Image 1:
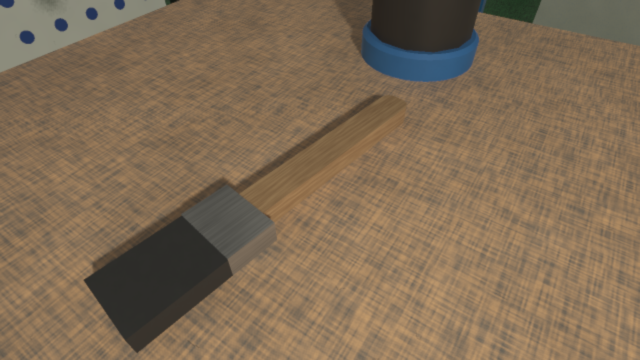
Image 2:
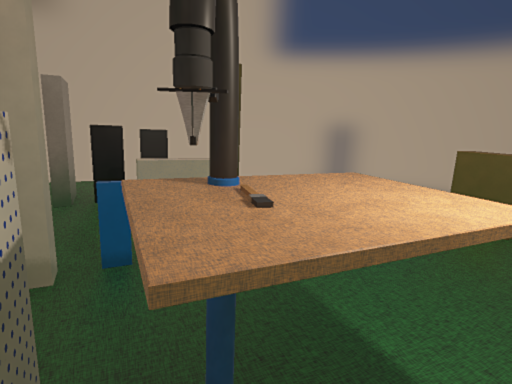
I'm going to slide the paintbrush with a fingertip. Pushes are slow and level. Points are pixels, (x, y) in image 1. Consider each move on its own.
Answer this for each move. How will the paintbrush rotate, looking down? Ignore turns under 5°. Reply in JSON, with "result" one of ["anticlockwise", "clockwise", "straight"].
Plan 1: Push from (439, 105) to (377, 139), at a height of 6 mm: {"result": "straight"}
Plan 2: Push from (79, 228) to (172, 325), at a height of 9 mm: {"result": "anticlockwise"}
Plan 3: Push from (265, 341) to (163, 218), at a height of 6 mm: {"result": "clockwise"}
